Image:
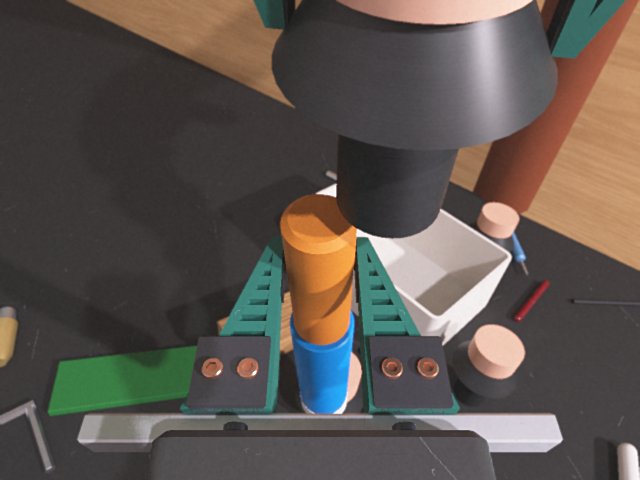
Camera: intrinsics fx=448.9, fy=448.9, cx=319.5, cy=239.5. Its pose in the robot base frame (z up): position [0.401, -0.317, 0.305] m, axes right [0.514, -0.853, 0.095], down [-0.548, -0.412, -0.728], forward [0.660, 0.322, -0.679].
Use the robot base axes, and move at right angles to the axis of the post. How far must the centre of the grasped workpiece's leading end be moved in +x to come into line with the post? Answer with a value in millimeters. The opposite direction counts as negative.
-7.2
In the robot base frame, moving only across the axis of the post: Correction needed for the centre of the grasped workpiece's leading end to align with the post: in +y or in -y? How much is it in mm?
+y, 15.0 mm
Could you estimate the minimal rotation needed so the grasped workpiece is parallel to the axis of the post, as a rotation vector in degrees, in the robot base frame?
[0, 0, 0]
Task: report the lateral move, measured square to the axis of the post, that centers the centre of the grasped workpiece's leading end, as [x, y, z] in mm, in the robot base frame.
[-7.2, 15.0, -1.6]
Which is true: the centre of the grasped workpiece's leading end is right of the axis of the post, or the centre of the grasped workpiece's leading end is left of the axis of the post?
Right
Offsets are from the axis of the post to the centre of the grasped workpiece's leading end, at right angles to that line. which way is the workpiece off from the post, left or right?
right
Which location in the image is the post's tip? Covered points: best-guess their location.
(318, 217)
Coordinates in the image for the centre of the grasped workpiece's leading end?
(388, 197)
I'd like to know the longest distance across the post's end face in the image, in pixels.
62 px
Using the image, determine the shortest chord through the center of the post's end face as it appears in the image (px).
48 px
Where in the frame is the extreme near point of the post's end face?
(315, 242)
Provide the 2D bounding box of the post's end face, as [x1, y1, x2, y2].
[287, 194, 349, 242]
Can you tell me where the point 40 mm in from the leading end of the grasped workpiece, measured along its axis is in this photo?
(413, 36)
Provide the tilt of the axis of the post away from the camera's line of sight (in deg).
39°
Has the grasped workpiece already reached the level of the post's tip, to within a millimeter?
No
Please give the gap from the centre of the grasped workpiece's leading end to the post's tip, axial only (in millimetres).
9.1 mm
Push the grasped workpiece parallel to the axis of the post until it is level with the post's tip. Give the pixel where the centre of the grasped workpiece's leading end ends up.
(384, 221)
